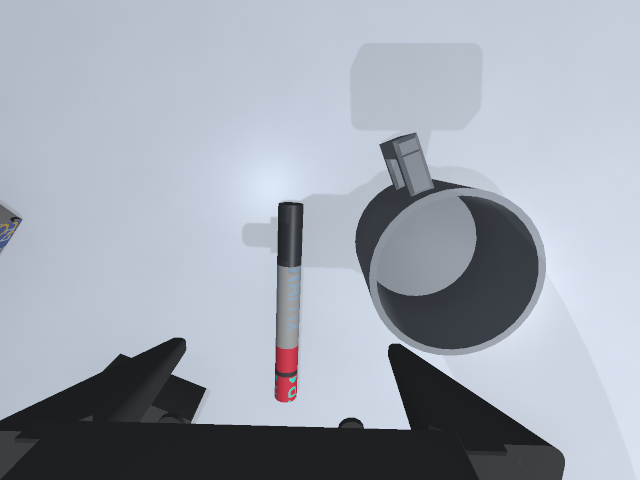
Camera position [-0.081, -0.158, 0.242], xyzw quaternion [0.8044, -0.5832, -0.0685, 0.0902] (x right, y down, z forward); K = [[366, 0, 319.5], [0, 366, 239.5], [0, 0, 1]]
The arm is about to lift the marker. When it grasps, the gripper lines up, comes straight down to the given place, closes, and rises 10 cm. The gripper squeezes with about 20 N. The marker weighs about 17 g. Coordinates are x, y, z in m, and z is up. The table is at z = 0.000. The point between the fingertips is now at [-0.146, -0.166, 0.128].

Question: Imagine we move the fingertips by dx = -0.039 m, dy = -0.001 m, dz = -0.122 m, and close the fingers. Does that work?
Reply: Yes
